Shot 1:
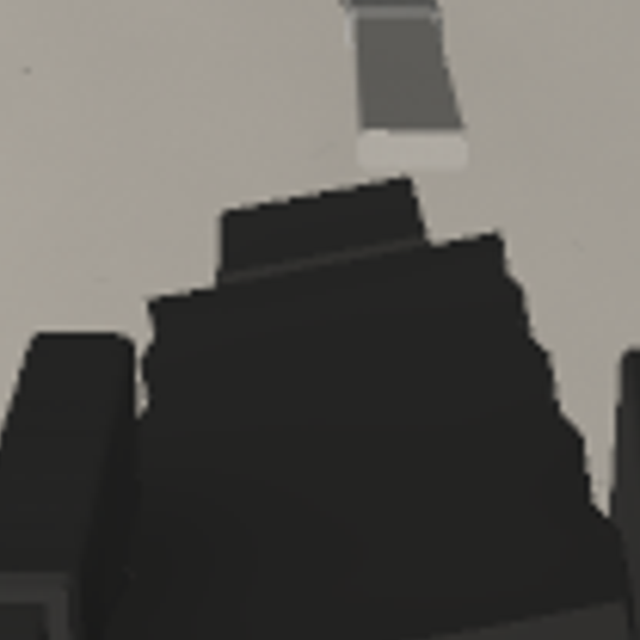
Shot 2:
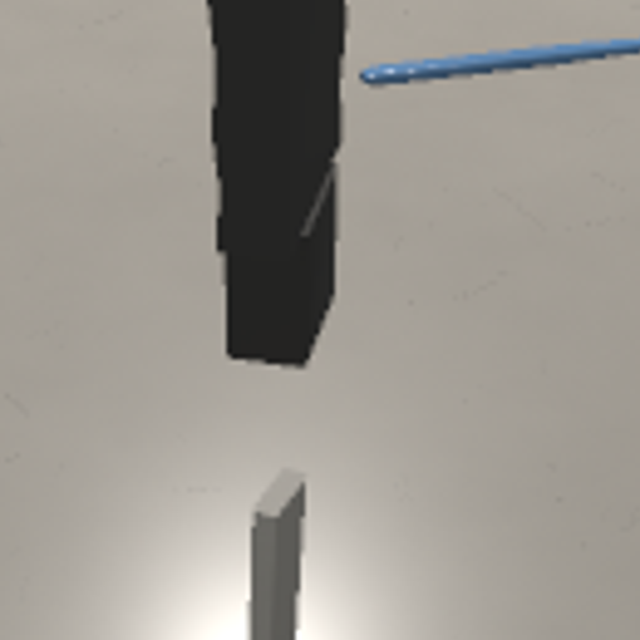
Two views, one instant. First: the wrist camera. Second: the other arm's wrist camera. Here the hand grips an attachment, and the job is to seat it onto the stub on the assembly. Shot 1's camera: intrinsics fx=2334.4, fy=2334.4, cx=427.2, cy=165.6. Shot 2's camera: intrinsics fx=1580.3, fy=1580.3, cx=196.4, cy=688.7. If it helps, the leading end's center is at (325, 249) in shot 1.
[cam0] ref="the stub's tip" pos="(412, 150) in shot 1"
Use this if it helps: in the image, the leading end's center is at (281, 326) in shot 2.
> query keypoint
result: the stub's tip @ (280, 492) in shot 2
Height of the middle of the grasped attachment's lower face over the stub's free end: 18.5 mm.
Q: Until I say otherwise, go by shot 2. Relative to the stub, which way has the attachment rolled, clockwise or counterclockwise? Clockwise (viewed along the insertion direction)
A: counterclockwise
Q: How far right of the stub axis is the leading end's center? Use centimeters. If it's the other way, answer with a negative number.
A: -0.1
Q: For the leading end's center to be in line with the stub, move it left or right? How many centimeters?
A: 0.1 cm right
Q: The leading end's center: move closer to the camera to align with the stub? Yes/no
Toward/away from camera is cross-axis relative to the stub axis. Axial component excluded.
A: yes
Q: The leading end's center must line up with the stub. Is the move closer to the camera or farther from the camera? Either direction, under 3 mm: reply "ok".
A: closer
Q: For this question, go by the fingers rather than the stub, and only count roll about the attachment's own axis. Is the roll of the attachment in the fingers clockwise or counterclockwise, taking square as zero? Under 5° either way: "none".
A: counterclockwise
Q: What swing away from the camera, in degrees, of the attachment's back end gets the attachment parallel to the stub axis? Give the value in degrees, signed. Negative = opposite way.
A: 2
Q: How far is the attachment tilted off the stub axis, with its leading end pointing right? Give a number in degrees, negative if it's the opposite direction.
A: 2
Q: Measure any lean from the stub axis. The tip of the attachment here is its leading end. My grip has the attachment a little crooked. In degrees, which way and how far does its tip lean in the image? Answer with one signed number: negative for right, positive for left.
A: -2°
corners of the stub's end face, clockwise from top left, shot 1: (358, 130), (467, 132), (466, 170), (357, 168)
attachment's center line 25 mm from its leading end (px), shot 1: (338, 351)
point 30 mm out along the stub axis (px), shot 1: (425, 237)
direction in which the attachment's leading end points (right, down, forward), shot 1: [-0.08, -0.24, 0.97]
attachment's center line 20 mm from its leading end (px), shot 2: (282, 173)
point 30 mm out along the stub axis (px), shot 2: (290, 281)
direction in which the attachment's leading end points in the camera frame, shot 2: [0.04, 0.67, 0.74]
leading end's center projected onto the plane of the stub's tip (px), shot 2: (276, 450)
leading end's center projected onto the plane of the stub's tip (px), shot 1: (326, 195)
